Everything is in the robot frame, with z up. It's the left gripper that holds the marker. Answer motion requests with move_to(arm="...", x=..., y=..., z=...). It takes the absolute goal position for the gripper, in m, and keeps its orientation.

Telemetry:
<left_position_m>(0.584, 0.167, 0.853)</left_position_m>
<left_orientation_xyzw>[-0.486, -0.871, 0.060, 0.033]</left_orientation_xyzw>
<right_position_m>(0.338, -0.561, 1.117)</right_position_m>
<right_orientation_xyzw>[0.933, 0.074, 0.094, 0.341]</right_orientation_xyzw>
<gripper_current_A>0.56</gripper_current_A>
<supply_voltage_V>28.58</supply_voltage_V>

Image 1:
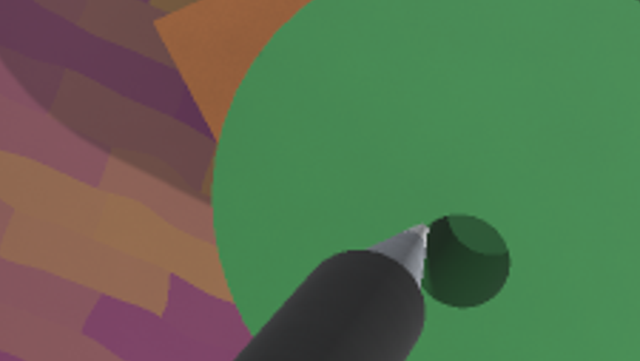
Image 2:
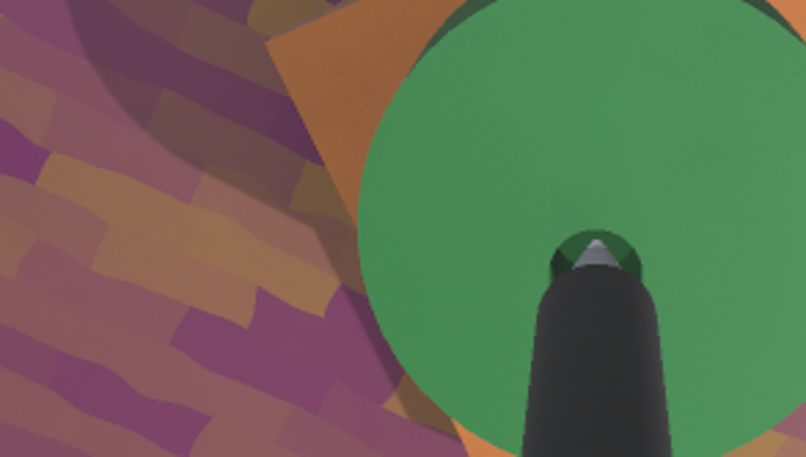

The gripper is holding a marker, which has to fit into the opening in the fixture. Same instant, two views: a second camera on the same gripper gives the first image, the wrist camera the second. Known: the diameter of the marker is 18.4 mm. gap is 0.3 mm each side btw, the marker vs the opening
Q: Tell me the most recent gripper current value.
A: 0.56 A
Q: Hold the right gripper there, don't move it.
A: move_to(arm="right", x=0.338, y=-0.561, z=1.117)
